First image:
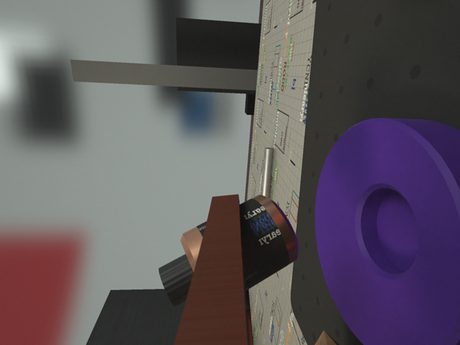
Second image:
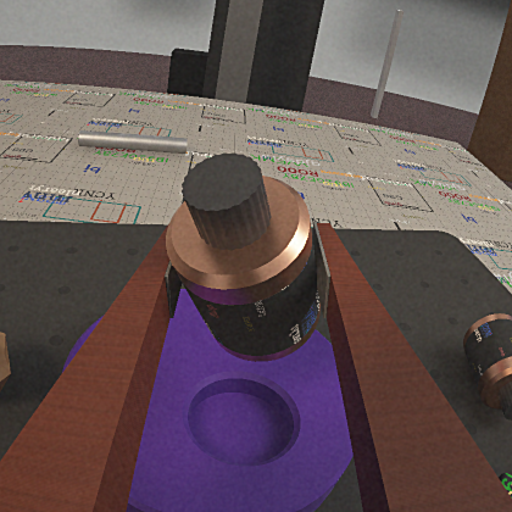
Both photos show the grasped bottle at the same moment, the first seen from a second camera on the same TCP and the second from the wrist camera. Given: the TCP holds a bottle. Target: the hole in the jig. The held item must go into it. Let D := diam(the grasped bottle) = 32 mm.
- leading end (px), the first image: x=278, y=225
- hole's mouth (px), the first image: x=381, y=229
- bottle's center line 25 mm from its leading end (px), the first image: x=229, y=252
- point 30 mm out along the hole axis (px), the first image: x=316, y=229
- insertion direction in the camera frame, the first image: [1.00, 0.02, 0.09]
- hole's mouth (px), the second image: x=242, y=415
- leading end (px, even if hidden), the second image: x=264, y=312
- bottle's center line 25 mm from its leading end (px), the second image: x=248, y=262
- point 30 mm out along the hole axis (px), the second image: x=256, y=359
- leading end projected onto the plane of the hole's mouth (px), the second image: x=241, y=407
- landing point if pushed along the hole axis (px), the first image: x=376, y=225

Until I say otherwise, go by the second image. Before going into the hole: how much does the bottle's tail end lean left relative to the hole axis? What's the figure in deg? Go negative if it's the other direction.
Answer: 15.2

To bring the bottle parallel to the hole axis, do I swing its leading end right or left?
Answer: left

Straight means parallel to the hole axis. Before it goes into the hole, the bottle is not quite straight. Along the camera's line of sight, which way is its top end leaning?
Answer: Toward the camera

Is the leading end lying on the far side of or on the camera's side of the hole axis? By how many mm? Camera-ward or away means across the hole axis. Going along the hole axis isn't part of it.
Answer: 3.4 mm to the far side

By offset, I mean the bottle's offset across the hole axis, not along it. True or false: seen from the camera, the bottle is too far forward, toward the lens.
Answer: False

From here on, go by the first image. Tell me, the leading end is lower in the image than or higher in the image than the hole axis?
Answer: higher

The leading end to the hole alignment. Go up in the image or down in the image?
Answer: down

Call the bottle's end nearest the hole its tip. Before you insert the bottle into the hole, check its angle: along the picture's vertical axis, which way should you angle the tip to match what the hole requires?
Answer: Down
